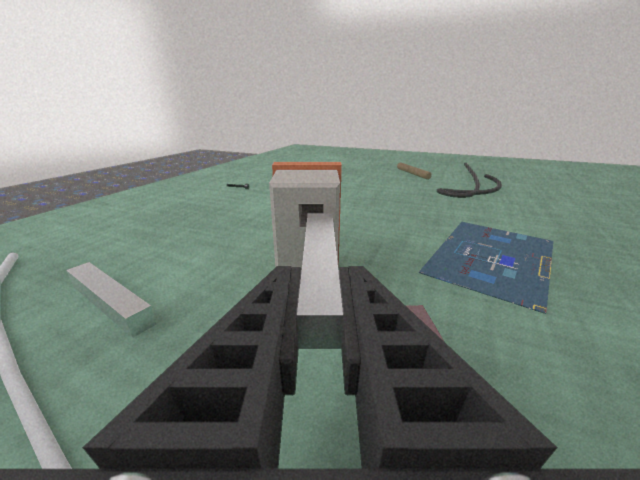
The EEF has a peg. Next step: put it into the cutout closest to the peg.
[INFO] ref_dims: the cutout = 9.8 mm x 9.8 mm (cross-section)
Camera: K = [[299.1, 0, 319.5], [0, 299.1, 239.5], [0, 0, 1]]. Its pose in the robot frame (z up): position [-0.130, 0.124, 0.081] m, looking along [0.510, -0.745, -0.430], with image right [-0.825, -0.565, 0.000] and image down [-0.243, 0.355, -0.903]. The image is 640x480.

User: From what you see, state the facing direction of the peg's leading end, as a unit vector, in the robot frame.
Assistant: [0.56, -0.83, 0.00]

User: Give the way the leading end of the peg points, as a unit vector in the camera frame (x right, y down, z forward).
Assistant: [0.00, -0.43, 0.90]

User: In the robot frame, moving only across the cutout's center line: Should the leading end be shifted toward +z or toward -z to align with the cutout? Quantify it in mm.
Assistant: 1.1 mm +z

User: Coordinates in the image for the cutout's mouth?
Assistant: [311, 215]

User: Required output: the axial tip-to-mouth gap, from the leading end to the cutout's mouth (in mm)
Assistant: 6.8

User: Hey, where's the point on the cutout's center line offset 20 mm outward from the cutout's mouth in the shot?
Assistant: [309, 236]

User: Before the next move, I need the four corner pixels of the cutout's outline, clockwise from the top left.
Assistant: [298, 204], [323, 204], [323, 227], [299, 227]

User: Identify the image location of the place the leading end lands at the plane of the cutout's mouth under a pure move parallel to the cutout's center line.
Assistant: [320, 218]

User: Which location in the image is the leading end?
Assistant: [320, 224]

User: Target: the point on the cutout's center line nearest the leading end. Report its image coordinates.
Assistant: [310, 222]

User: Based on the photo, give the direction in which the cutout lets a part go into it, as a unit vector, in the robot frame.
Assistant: [0.56, -0.83, 0.00]

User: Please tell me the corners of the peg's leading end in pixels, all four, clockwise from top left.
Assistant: [307, 213], [332, 213], [331, 235], [308, 235]

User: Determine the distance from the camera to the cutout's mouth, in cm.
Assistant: 12.0 cm

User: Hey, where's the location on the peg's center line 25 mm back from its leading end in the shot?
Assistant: [320, 256]

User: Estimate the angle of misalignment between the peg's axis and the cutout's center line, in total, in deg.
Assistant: 0
